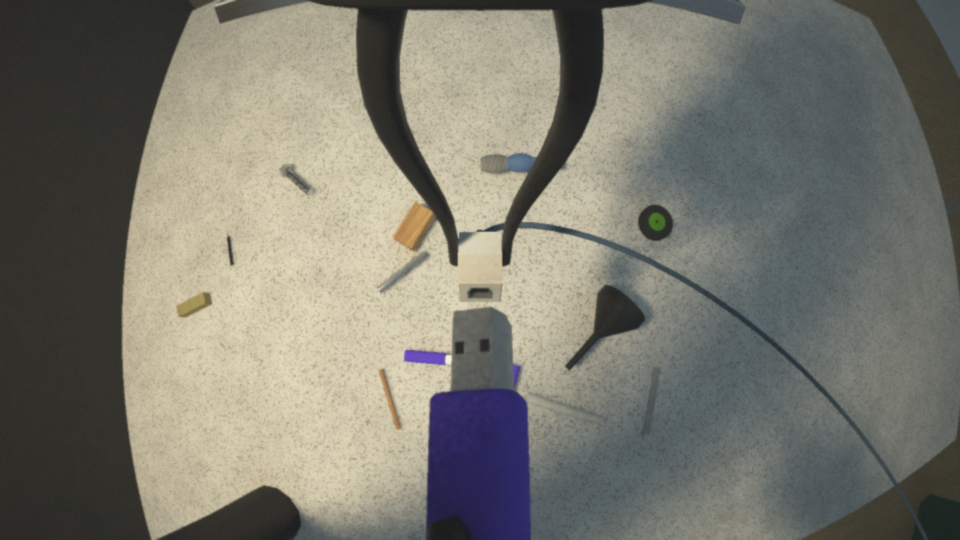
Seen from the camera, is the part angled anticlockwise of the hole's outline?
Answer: Yes

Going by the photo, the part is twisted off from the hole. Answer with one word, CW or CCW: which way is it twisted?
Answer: CCW

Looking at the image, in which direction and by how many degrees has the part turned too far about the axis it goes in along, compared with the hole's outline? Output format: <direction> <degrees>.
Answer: counterclockwise 16

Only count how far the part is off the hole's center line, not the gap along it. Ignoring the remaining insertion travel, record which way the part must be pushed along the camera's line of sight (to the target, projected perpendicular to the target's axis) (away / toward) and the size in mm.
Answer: Away, 87.9 mm
